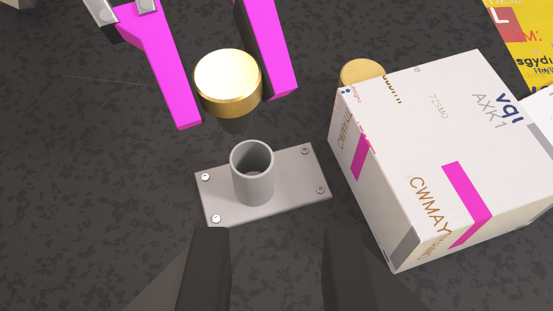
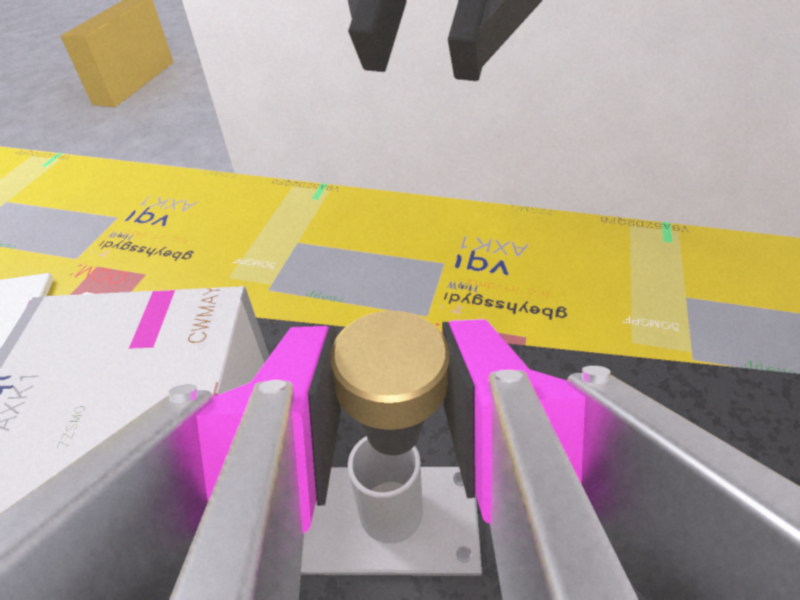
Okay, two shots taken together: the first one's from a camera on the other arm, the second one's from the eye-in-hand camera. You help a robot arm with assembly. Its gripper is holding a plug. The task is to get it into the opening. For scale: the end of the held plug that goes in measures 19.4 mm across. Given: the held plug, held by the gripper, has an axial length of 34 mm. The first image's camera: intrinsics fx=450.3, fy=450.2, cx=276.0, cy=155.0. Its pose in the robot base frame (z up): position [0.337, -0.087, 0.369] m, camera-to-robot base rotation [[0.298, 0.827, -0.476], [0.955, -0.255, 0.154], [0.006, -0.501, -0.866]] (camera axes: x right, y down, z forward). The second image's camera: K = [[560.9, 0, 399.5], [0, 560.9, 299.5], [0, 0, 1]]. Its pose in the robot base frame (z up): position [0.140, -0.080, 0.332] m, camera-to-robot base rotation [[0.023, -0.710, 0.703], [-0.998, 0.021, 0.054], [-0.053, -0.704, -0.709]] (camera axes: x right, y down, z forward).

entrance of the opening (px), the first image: (251, 158)
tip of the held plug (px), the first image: (235, 120)
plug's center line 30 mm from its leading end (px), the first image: (227, 78)
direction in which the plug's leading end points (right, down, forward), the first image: [0.03, 0.48, 0.88]
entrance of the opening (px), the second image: (383, 462)
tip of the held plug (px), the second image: (393, 431)
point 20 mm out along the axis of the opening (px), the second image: (378, 427)
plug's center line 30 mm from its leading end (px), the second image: (390, 360)
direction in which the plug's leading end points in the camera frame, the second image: [0.01, 0.71, 0.70]
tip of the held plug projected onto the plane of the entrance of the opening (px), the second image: (398, 479)
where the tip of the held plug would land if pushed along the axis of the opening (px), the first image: (239, 151)

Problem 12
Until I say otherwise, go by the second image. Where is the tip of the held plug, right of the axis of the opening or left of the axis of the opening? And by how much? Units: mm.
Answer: right, 3.8 mm

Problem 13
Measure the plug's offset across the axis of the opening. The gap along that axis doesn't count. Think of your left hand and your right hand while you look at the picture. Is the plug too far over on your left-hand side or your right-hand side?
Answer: It's too far over on the right-hand side.

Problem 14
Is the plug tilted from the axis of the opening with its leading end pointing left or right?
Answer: left

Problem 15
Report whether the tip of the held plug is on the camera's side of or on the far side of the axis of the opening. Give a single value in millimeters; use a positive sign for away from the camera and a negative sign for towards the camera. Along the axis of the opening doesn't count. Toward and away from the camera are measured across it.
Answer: -6.5
